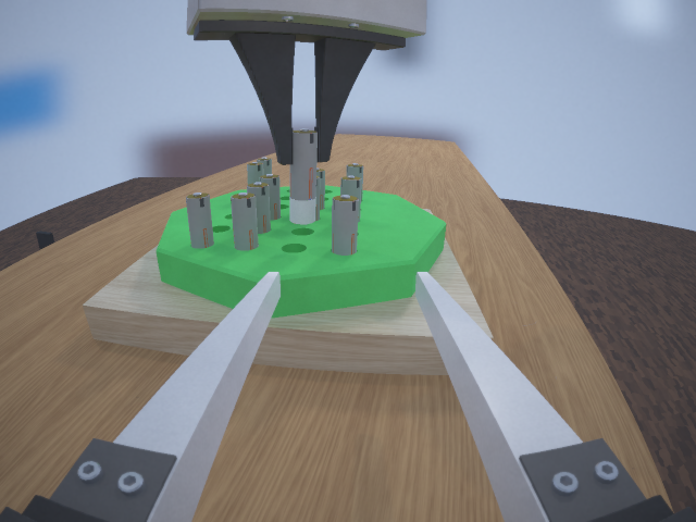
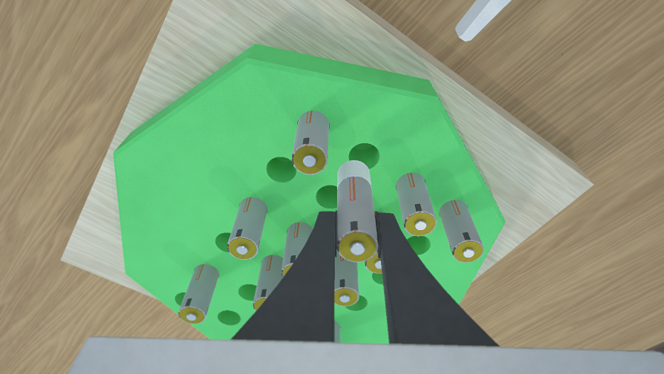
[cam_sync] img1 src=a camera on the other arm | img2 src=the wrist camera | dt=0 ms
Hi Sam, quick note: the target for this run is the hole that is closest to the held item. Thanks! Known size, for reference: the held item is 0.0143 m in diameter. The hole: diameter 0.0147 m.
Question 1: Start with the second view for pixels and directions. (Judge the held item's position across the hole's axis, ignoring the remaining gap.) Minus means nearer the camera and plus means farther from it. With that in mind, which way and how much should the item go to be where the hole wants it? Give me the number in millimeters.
+1 mm

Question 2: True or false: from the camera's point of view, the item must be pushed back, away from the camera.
True

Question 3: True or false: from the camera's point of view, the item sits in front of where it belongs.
True

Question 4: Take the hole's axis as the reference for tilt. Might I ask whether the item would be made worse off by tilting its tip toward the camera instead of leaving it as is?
No

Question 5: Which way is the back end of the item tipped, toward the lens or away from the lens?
Toward the lens

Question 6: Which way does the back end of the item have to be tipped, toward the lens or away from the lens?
Away from the lens

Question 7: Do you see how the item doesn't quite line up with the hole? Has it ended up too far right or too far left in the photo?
It's ended up too far left.
